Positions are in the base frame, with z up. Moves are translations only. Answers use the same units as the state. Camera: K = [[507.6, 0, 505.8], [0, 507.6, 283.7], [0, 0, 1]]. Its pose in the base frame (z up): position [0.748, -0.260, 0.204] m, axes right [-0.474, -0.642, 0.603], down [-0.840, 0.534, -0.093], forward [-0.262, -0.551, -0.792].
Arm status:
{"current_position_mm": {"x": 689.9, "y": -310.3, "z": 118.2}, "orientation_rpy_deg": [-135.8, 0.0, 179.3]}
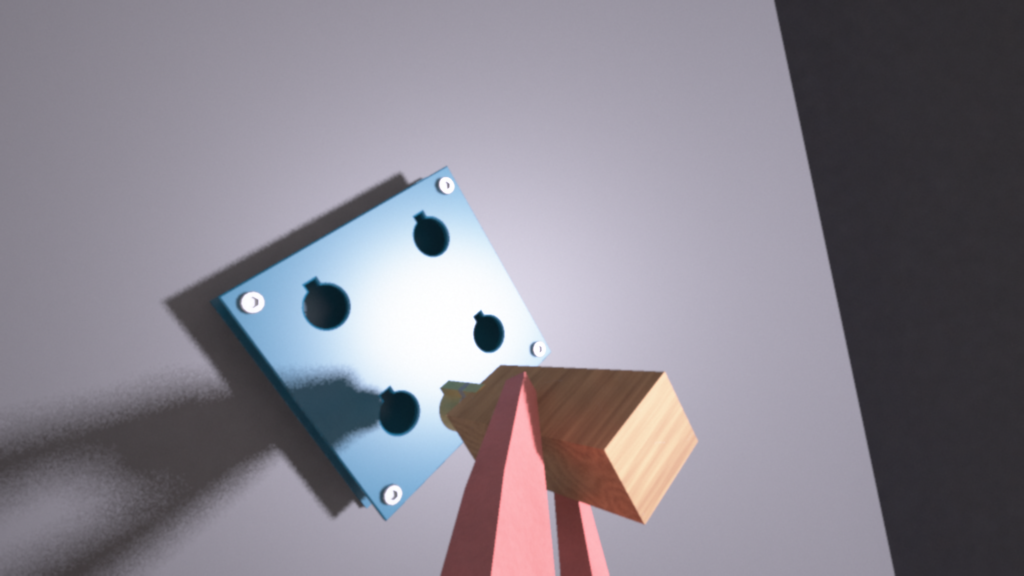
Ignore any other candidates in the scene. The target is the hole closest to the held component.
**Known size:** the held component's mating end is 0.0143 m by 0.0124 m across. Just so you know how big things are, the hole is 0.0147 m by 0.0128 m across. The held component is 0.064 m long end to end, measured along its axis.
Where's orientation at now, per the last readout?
[-135.8, 0.0, 179.3]
